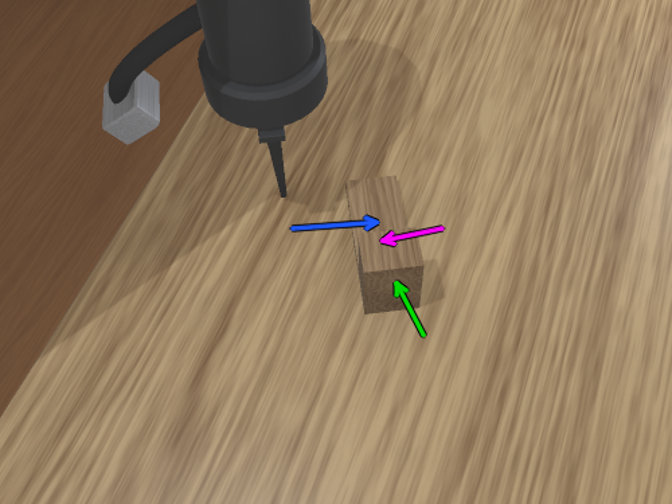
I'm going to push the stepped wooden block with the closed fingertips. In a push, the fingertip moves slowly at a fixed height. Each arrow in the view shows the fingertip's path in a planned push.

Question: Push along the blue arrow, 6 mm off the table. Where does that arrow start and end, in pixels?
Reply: From [292, 228] to [376, 222]

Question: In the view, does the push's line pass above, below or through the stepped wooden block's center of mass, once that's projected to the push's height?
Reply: Above it

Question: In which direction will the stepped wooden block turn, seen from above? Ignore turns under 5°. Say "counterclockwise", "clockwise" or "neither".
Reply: clockwise
